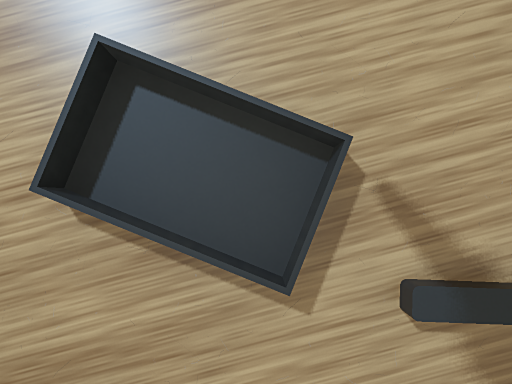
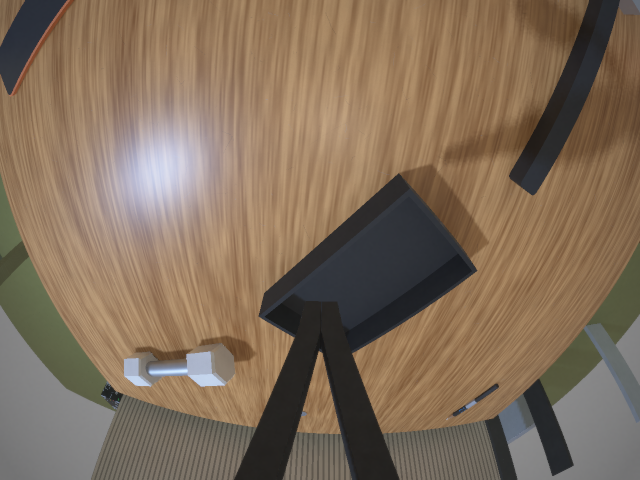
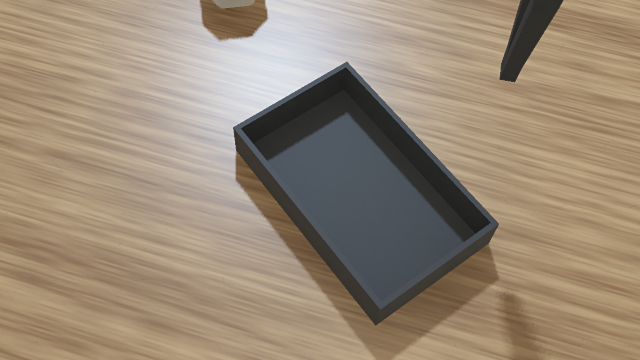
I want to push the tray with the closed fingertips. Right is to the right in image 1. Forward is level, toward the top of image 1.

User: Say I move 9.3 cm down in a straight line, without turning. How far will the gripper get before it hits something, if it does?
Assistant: All the way
